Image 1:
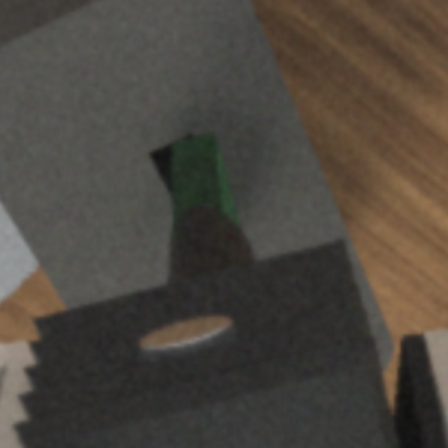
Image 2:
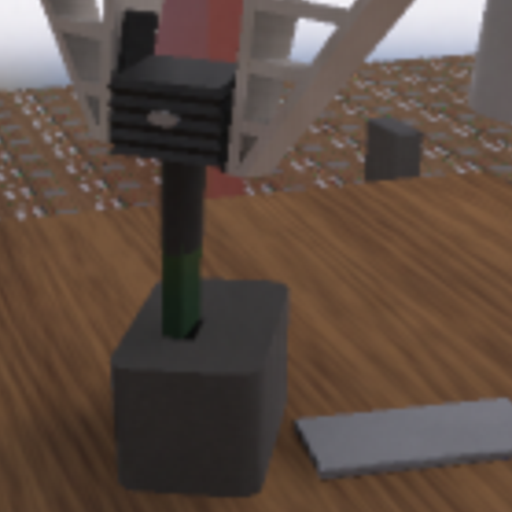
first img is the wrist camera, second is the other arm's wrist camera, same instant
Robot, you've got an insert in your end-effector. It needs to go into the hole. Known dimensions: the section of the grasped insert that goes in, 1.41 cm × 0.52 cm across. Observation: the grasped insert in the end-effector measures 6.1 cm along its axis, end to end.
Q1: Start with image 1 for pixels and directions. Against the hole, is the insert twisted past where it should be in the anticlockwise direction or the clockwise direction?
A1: clockwise
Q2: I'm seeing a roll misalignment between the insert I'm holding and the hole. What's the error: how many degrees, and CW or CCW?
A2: 9° CW
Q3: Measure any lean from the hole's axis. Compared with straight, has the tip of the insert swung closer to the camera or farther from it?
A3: farther
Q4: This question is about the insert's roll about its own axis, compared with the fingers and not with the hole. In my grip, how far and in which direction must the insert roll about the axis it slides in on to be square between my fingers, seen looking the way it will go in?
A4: 13° clockwise
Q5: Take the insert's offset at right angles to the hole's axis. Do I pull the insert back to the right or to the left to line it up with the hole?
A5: left
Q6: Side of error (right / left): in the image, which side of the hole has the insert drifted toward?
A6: Right
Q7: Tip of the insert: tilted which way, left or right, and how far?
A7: 3° to the right
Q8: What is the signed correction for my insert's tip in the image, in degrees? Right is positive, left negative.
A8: -3°
